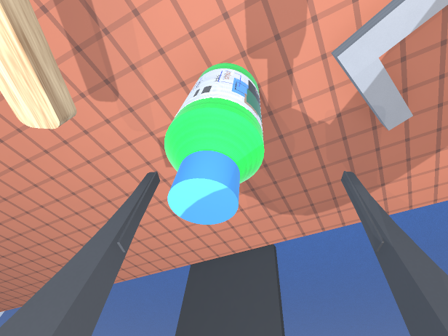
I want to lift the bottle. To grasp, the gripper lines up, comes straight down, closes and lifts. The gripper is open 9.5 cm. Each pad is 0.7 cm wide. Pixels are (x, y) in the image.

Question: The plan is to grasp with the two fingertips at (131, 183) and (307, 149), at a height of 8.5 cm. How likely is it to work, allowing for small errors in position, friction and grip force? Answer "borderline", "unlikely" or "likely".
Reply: likely
